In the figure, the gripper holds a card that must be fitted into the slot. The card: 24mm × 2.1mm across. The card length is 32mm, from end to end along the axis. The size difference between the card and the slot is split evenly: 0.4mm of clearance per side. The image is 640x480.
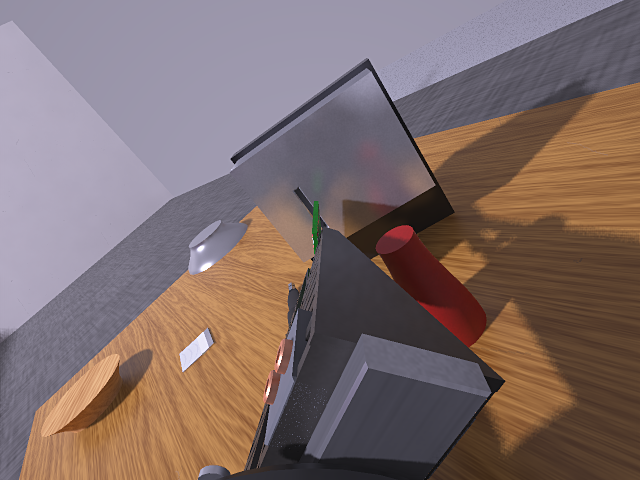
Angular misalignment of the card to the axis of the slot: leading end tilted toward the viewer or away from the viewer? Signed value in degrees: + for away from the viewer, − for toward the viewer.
0.0
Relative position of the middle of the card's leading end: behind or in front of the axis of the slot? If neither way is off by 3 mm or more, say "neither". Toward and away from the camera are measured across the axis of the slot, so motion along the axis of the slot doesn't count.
Behind
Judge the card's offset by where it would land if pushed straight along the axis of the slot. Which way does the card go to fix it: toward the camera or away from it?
Toward the camera, 4.8 mm.
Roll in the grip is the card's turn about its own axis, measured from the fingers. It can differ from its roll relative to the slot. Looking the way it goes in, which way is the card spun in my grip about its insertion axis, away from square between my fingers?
Counterclockwise
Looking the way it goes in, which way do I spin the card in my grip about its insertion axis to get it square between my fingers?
Clockwise
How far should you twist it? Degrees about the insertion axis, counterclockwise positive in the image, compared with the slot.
+29.5
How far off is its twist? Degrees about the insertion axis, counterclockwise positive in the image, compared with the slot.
-29.5
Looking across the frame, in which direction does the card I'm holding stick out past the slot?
To the right.
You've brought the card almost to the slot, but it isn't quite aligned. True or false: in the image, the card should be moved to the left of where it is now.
True
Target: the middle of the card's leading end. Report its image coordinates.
(318,224)
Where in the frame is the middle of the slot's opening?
(311,209)
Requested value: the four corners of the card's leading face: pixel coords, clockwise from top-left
(313,200), (318,200), (322,246), (318,246)
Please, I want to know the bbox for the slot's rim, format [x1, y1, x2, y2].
[293, 188, 327, 230]
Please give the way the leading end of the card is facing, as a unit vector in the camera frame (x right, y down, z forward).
[0.01, -0.47, 0.88]
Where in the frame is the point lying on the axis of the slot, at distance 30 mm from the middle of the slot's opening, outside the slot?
(309,238)
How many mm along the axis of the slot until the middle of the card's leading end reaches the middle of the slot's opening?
5.7 mm
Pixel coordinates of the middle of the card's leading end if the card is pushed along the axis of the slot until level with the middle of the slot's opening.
(318,219)
